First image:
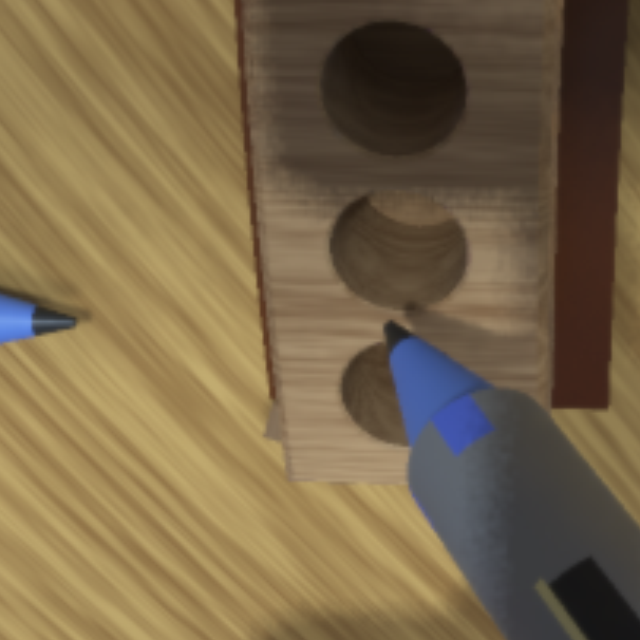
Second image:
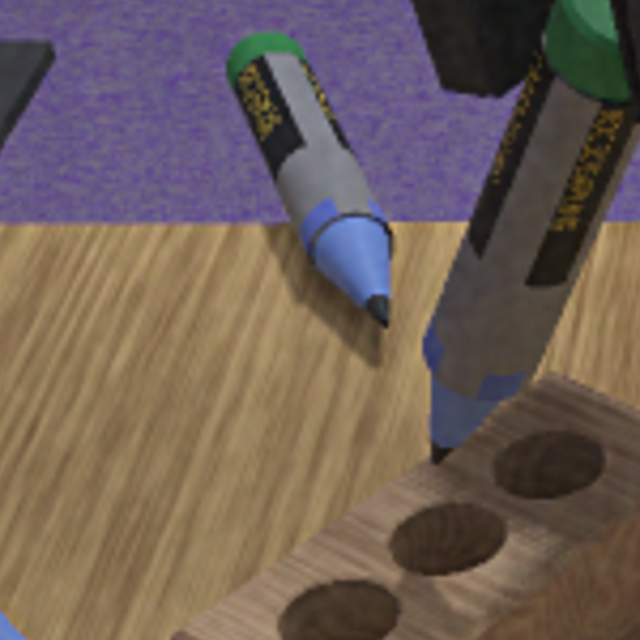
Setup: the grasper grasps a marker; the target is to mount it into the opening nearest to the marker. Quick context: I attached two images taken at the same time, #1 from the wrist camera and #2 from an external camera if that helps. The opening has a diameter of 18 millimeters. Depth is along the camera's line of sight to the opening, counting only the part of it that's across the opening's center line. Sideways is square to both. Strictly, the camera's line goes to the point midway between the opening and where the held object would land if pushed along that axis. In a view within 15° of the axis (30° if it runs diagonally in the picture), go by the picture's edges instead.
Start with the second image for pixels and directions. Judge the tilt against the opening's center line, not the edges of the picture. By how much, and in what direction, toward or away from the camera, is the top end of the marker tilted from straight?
21° toward the camera

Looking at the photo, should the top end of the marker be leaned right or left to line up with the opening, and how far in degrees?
Left, 18°

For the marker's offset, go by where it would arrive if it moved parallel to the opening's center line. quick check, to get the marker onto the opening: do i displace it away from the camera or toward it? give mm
away from the camera, 1.0 mm
